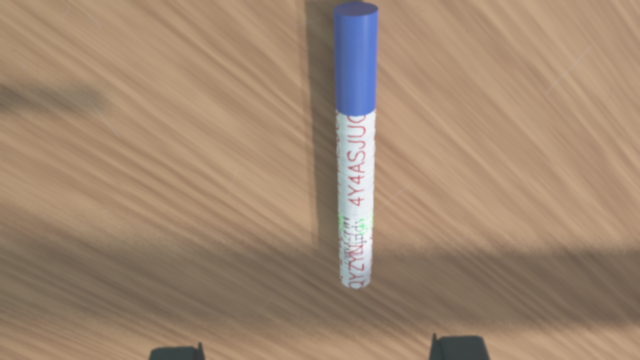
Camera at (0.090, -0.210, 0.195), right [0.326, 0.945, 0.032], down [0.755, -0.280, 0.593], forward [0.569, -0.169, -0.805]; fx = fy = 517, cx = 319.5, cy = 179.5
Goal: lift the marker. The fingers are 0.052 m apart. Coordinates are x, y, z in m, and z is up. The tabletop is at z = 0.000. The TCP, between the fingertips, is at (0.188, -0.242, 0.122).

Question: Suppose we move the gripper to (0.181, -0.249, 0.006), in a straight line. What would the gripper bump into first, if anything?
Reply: The marker
